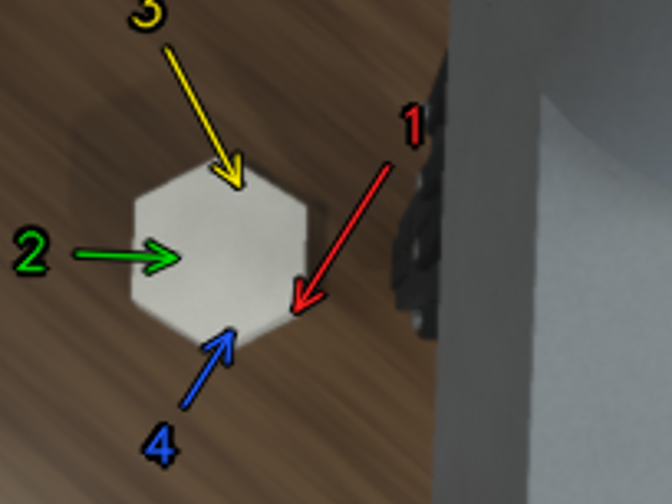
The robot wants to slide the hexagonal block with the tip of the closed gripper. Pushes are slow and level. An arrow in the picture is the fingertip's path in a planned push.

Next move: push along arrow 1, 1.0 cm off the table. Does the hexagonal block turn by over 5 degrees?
Yes

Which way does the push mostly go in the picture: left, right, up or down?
down

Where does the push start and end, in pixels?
From (388, 166) to (296, 309)
